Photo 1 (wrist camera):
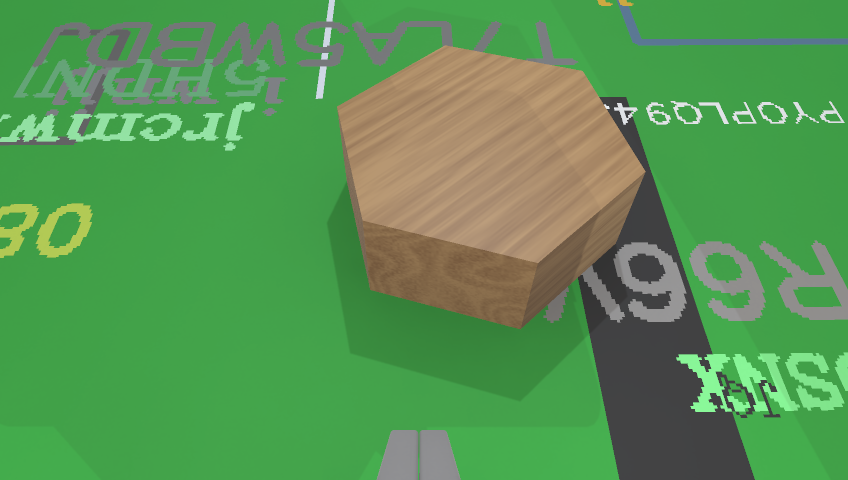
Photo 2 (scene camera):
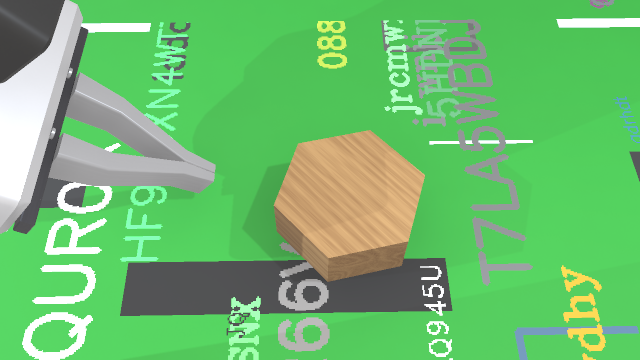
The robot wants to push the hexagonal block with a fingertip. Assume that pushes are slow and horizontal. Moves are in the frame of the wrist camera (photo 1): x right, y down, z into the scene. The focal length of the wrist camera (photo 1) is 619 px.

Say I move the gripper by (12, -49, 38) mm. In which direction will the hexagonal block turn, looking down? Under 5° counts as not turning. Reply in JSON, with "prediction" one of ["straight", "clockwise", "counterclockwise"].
{"prediction": "straight"}

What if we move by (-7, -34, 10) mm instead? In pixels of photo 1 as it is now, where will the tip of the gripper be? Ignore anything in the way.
(387, 283)
